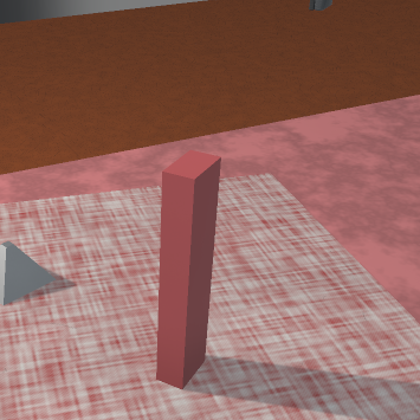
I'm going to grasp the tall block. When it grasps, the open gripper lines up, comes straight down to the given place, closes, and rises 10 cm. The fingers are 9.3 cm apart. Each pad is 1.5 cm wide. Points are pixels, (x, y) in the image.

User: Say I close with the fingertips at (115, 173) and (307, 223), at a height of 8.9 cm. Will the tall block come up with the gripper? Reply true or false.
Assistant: true
